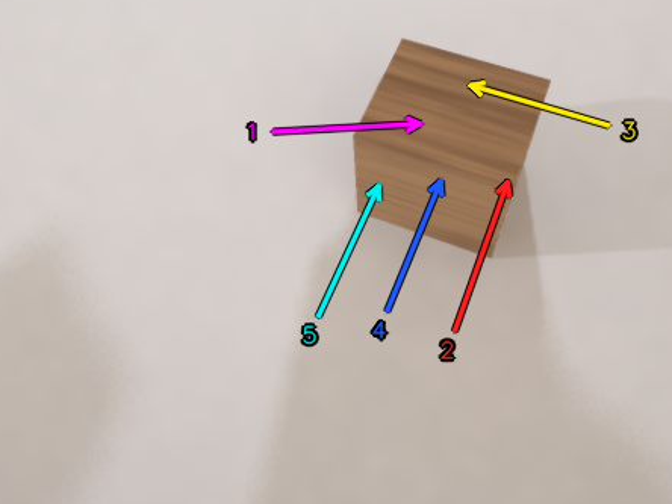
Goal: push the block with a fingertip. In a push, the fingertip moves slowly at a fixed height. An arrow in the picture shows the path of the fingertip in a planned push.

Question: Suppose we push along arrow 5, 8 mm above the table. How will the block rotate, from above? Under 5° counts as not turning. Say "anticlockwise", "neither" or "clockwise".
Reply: clockwise
